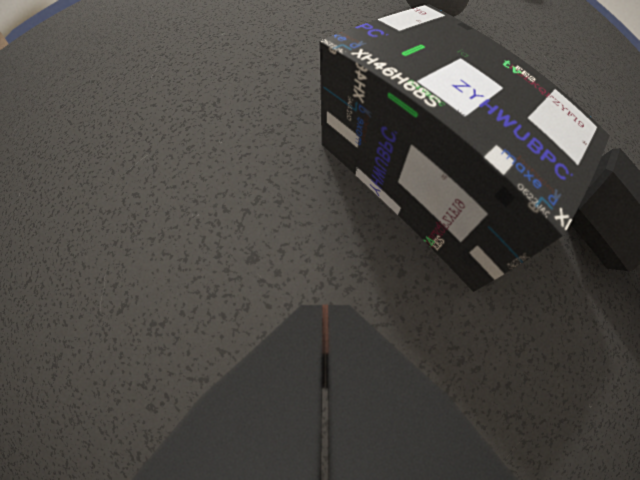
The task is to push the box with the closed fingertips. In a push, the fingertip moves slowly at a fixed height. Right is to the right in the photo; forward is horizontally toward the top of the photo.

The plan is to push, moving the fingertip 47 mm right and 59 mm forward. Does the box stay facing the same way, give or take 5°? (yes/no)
yes

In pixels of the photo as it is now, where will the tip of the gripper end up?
[441, 164]

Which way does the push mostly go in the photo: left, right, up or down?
up

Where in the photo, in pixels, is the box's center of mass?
[459, 133]

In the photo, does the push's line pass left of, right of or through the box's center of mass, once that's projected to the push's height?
Through it
